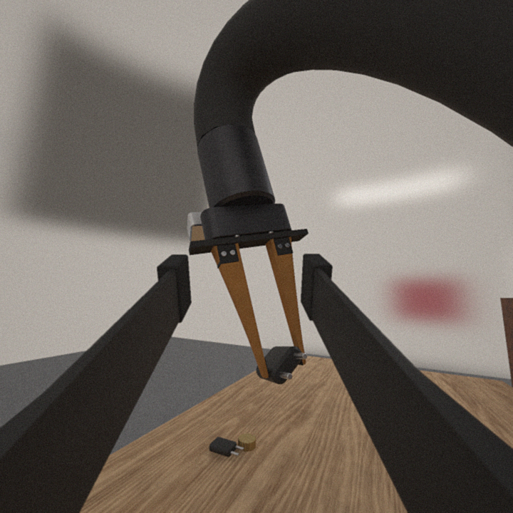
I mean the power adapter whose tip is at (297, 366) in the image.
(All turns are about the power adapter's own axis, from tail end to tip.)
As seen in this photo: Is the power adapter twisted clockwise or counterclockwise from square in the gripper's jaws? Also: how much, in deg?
31 deg counterclockwise
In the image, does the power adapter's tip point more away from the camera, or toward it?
toward
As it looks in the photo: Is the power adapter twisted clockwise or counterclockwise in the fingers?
counterclockwise
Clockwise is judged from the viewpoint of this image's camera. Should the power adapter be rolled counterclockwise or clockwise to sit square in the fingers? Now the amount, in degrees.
31 deg clockwise
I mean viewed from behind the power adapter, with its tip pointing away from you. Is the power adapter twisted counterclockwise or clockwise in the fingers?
clockwise
